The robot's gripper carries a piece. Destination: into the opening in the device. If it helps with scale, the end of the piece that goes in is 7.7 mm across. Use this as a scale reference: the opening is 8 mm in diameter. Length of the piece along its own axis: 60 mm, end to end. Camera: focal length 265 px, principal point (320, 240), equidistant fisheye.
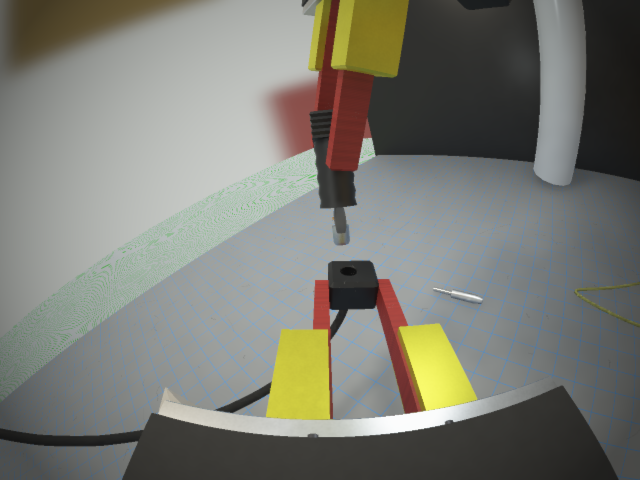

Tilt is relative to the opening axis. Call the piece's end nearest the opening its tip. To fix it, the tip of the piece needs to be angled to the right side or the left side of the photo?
It needs to be angled to the left side.
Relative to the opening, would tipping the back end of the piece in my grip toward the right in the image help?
Yes
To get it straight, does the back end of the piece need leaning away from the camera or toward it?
Toward the camera
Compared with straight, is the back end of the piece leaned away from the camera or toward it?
Away from the camera
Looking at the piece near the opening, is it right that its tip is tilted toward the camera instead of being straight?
Yes
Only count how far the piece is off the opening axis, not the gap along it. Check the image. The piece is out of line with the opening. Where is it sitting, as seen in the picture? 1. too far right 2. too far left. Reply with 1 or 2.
2
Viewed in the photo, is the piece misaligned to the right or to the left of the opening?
Left
